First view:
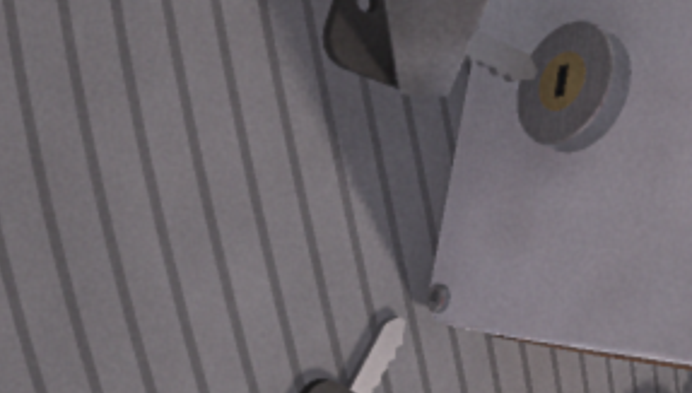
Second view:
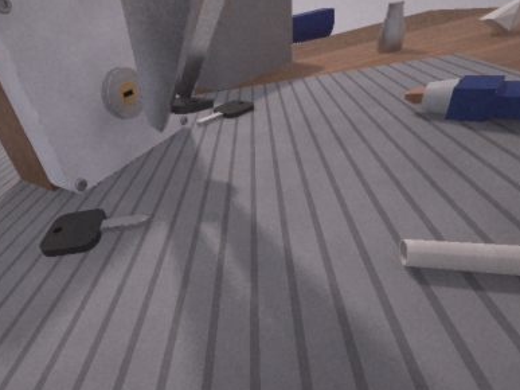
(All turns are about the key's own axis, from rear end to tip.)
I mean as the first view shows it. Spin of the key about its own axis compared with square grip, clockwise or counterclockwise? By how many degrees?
31 degrees clockwise
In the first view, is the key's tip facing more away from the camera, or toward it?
away
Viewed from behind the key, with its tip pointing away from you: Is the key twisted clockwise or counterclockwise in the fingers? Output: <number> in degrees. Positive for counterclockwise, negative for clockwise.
-31
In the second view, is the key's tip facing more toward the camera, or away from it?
away
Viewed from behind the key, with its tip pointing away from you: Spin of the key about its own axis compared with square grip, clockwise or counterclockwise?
clockwise
